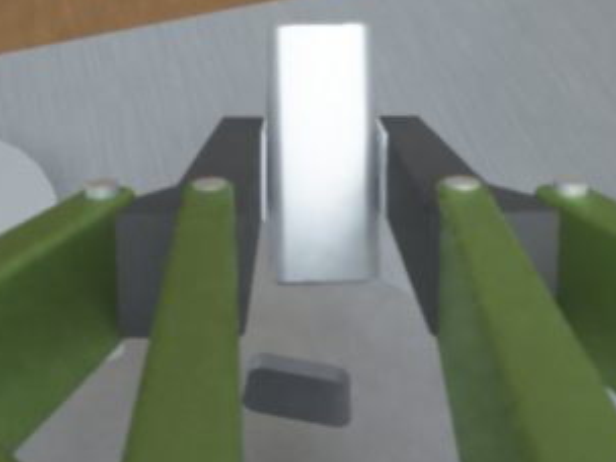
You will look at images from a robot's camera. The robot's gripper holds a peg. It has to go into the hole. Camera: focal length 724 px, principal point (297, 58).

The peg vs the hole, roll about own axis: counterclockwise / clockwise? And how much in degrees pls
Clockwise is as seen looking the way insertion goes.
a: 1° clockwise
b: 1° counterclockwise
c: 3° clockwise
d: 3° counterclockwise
d

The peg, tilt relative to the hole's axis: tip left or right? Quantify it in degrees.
12° right

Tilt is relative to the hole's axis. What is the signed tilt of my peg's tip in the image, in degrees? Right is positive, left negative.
12°

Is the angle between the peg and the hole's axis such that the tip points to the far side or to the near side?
near side

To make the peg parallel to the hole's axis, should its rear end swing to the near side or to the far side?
near side

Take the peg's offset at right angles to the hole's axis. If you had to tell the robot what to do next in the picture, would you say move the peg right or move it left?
I'd say move it left.

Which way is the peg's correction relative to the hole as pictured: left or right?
Left

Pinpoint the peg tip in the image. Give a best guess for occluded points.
(323, 273)

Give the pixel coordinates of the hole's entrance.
(298, 387)

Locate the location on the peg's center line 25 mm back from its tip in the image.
(321, 159)

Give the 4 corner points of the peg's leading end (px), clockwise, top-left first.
(276, 264), (365, 262), (377, 283), (275, 286)

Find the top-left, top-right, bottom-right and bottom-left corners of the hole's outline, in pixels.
(252, 350), (349, 368), (351, 430), (239, 409)

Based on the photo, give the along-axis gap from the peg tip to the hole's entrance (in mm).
27.8

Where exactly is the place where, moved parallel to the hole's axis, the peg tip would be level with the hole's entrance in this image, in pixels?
(303, 388)
